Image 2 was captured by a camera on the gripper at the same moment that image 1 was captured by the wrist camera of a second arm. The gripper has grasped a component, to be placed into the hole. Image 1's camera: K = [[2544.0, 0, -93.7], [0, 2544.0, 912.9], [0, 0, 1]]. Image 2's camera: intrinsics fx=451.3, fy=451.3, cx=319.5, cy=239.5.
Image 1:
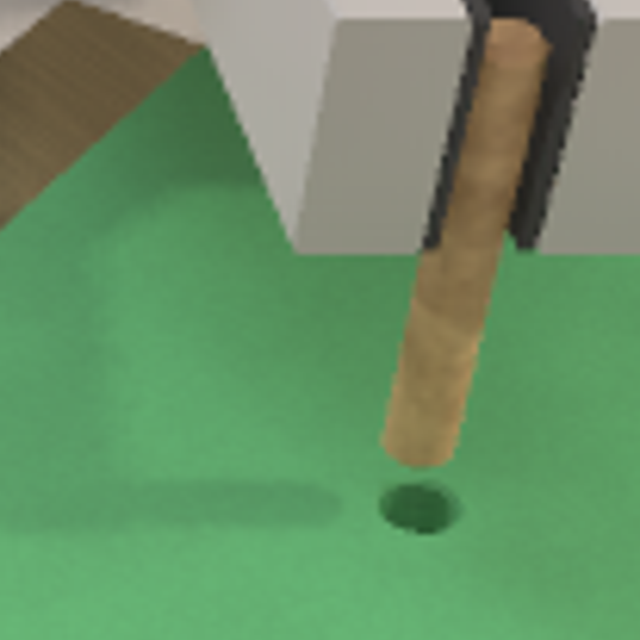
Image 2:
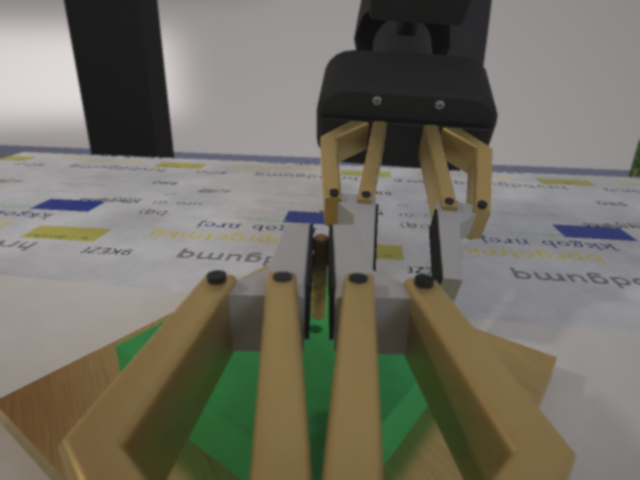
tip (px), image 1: x=416, y=453
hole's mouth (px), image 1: x=418, y=504
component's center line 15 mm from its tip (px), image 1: x=459, y=257
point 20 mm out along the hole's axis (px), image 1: x=482, y=248
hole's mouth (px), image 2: x=315, y=328
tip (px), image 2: x=318, y=317
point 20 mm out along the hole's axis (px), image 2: x=316, y=276
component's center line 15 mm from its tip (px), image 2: x=319, y=278
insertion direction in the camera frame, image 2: [-0.02, 0.92, 0.39]
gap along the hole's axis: 4.3 mm
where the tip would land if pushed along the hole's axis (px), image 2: x=318, y=328
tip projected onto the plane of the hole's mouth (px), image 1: x=403, y=504
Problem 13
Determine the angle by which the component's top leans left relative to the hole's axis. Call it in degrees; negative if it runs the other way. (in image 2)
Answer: -1
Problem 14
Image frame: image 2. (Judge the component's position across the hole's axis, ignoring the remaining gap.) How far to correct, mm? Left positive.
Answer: 1.0 mm
